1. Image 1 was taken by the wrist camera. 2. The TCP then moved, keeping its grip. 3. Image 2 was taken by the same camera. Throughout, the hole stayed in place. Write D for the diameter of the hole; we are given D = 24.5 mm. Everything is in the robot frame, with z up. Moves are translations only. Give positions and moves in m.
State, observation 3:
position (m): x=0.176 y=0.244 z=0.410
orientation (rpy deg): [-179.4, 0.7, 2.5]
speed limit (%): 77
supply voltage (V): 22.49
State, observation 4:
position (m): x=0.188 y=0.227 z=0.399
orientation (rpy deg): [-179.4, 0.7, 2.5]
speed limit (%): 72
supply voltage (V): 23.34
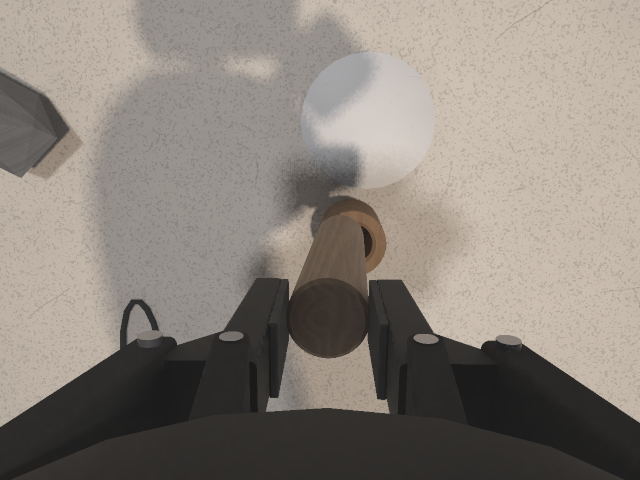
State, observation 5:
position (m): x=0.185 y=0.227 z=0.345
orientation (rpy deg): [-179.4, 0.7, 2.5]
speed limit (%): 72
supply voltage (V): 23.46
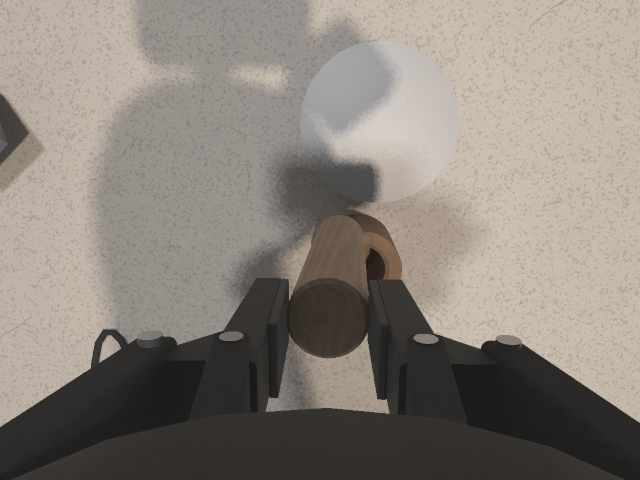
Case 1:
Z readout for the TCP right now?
0.345 m

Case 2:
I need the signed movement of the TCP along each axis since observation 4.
x=-0.003 y=0.000 z=-0.054
